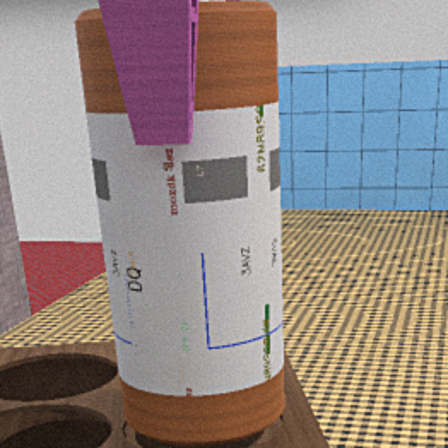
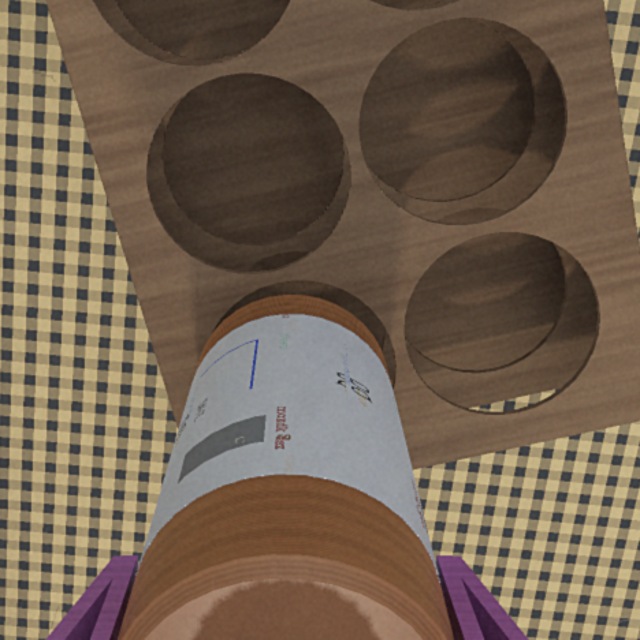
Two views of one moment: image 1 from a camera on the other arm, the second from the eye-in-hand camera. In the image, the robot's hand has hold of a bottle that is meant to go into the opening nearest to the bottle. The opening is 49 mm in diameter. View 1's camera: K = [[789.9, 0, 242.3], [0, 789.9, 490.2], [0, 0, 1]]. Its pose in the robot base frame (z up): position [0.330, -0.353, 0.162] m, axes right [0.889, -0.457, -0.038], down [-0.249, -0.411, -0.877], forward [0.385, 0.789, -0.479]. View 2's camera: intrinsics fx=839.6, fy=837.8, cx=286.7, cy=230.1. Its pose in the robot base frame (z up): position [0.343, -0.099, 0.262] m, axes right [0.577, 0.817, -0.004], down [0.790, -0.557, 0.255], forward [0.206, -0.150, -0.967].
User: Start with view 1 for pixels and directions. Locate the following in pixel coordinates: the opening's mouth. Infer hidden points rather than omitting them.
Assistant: (203, 422)

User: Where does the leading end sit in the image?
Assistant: (204, 413)

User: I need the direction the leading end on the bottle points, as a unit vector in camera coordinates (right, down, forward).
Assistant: [0.04, 0.87, 0.49]

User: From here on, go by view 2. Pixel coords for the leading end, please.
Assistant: (292, 382)

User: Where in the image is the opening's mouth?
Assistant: (299, 371)

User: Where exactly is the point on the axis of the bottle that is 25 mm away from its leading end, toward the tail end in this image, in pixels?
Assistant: (291, 430)

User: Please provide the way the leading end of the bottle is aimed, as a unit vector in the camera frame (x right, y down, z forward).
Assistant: [0.01, -0.25, 0.97]

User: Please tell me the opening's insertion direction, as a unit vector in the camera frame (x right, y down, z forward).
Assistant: [0.00, -0.26, 0.97]

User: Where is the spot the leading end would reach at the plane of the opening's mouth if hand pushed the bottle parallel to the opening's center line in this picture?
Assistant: (292, 376)

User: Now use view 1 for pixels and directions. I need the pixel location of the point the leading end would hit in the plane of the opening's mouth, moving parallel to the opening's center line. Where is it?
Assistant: (205, 425)

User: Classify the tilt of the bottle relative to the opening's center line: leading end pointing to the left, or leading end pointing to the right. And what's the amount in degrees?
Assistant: 0 degrees

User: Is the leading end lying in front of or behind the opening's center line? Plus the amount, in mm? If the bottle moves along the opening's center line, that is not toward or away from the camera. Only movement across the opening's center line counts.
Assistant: 2.2 mm in front

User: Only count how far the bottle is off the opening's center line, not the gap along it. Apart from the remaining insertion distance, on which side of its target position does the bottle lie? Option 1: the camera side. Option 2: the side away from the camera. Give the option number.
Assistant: 1

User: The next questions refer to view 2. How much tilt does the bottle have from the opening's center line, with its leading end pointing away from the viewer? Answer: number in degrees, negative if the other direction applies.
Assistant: 0
